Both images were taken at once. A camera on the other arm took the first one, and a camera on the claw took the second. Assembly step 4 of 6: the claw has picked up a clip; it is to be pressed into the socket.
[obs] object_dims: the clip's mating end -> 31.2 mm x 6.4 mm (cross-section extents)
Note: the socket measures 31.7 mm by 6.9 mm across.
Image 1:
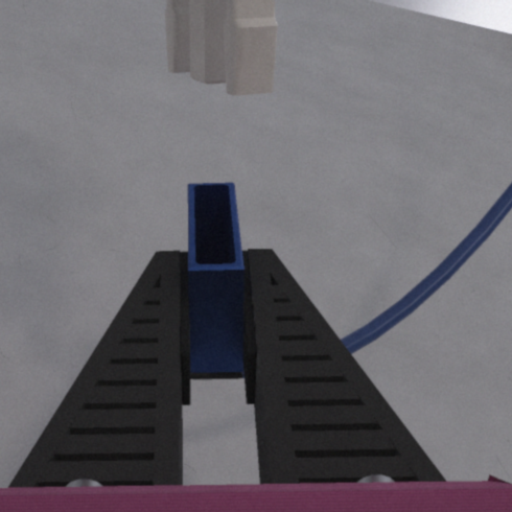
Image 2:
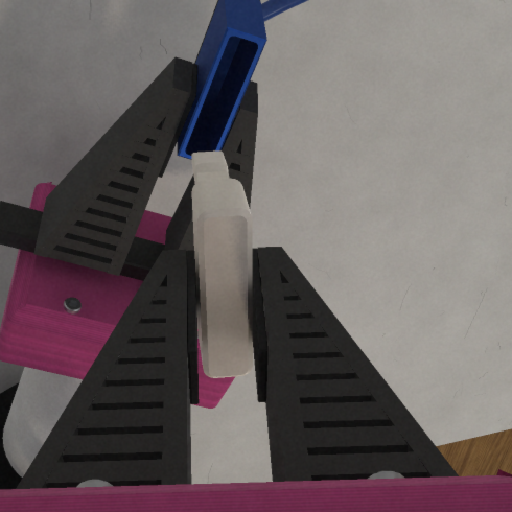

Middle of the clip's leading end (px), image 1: [216, 80]
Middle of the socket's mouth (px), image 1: [213, 221]
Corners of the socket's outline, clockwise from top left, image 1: [193, 185], [228, 184], [236, 263], [195, 264]
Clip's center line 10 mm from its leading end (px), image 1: [216, 14]
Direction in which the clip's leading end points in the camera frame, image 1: [0.02, 0.93, 0.37]
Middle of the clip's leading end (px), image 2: [209, 213]
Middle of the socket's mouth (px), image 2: [220, 101]
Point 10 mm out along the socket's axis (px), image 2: [221, 123]
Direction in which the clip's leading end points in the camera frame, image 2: [-0.08, -0.52, 0.85]
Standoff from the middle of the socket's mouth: 30.1 mm
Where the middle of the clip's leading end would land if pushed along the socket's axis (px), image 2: [206, 140]
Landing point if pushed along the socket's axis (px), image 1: [217, 249]
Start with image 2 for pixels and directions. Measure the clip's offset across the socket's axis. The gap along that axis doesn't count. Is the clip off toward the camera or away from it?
away
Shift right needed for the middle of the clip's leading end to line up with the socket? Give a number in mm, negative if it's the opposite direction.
3.8
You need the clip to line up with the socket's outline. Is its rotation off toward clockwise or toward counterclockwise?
It's off toward counterclockwise.
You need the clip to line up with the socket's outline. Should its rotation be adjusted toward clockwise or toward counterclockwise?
It should be adjusted toward clockwise.
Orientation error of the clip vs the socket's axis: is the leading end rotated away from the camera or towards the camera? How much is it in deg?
Away, 9.0°
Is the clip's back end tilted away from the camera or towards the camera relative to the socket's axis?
Towards
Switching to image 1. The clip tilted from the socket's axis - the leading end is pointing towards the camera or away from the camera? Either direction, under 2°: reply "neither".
Towards
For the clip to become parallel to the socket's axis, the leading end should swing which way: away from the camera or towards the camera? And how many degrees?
Away, 10.0°
